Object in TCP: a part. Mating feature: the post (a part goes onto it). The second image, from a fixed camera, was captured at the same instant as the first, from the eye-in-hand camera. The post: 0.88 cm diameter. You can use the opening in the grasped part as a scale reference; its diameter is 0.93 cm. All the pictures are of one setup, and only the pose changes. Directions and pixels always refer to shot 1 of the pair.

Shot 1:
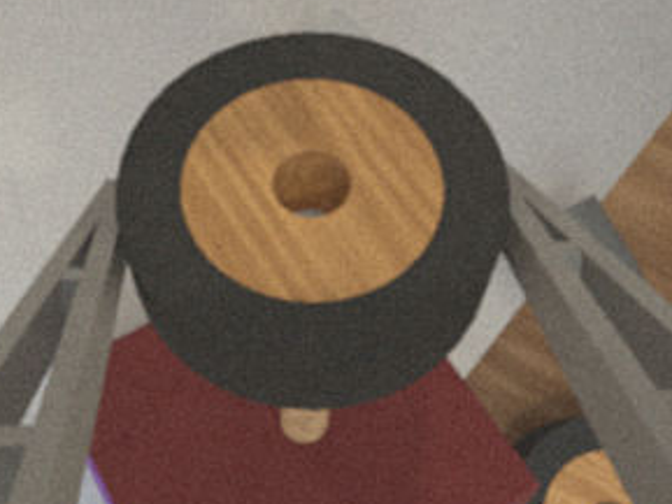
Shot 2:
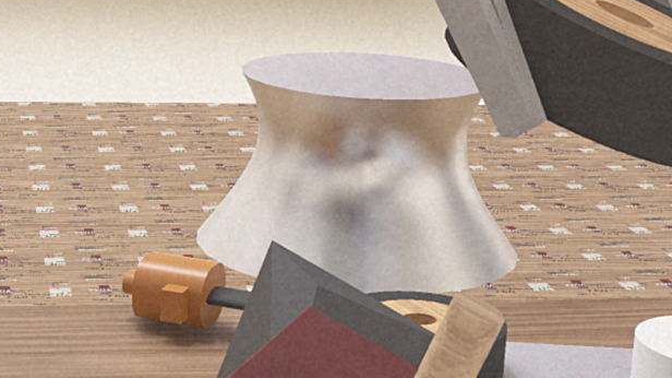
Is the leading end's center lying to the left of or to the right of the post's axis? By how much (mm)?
0.0 mm
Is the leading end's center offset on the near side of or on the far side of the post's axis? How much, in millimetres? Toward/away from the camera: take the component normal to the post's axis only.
0.0 mm
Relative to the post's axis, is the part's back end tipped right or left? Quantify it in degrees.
0°
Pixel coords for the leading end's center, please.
[309, 241]

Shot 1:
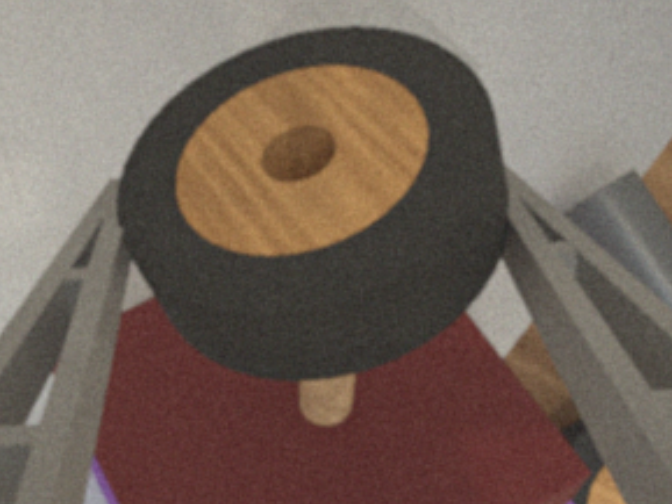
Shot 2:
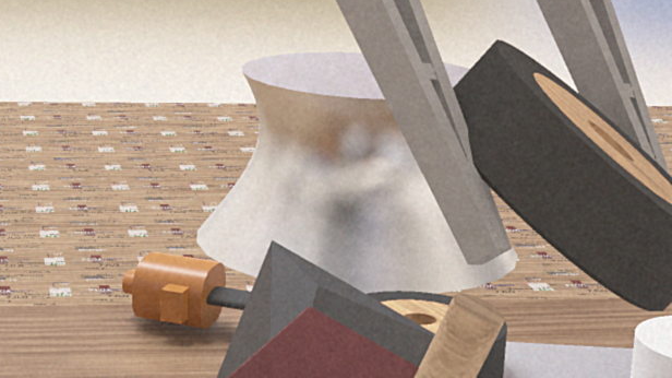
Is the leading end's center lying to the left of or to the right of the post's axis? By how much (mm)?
1.0 mm left
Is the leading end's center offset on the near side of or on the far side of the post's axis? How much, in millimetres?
2.2 mm to the far side
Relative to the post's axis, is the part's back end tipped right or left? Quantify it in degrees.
16° left
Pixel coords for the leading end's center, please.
[327, 229]

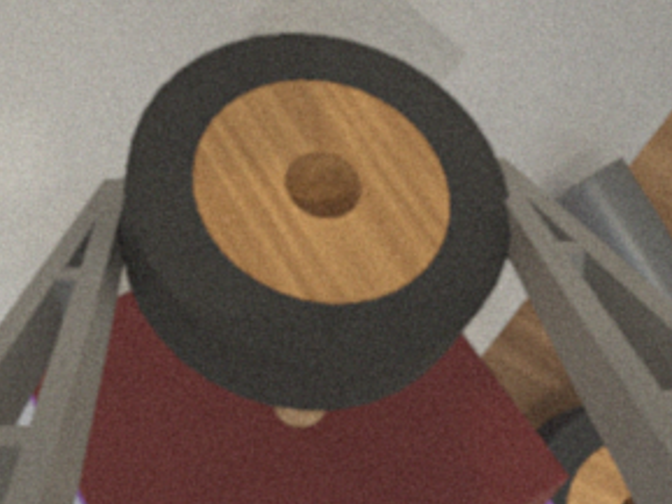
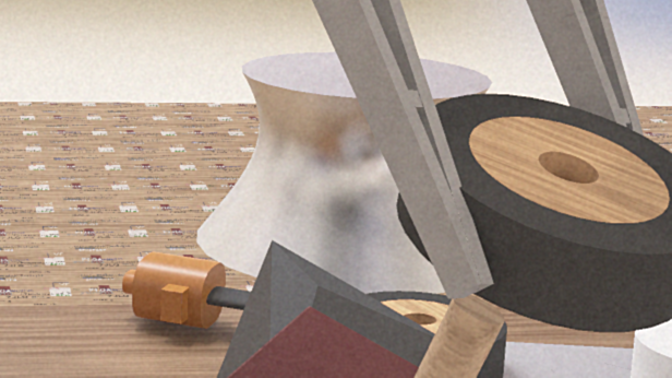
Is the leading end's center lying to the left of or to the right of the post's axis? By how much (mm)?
0.4 mm left
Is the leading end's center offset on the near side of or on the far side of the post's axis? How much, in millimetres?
4.7 mm to the far side
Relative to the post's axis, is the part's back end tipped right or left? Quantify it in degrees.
11° right
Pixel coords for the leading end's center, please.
[300, 242]
